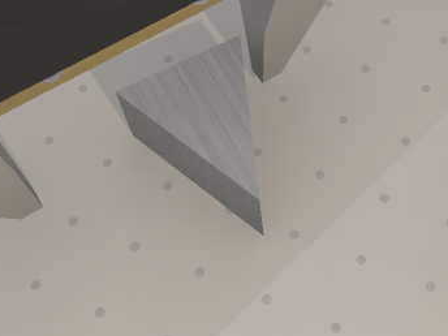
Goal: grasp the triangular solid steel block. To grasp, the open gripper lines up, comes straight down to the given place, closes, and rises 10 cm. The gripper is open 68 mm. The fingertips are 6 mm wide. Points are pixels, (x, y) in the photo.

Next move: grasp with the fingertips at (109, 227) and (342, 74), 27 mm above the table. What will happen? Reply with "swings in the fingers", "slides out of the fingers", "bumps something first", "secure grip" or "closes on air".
closes on air
